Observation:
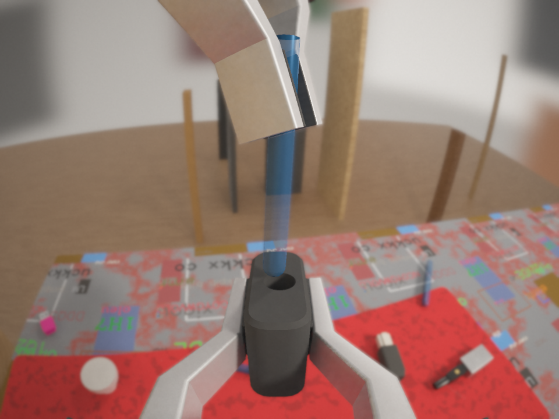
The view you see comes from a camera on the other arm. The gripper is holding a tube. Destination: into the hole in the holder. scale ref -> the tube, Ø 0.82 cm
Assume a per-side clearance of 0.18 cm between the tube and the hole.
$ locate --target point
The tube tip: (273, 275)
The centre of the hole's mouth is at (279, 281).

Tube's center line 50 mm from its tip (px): (281, 136)
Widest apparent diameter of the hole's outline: 32 px
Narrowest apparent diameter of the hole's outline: 18 px
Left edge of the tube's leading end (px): (268, 274)
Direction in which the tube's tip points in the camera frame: [-0.05, 0.94, 0.33]
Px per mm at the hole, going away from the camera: 1.5
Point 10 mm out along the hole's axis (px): (279, 257)
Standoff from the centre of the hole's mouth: 2.0 mm
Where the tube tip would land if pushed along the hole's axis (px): (273, 279)
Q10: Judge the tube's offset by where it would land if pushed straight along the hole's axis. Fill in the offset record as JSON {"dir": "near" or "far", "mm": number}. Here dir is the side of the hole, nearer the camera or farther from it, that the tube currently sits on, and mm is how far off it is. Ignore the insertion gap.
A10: {"dir": "far", "mm": 1.2}
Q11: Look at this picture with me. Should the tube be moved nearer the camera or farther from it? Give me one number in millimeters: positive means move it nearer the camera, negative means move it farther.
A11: +1.2 mm
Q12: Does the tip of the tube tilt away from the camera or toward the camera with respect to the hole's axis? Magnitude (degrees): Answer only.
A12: 0°
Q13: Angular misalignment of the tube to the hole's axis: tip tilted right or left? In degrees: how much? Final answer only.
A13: Left, 3°
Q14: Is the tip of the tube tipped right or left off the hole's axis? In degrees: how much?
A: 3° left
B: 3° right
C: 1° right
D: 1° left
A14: A
